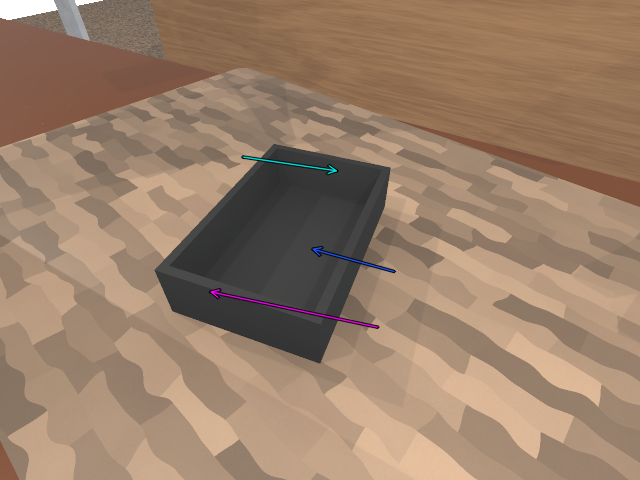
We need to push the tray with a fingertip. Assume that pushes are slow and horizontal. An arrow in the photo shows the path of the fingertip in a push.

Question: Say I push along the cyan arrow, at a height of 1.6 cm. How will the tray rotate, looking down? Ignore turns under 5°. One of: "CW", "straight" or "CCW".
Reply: CW
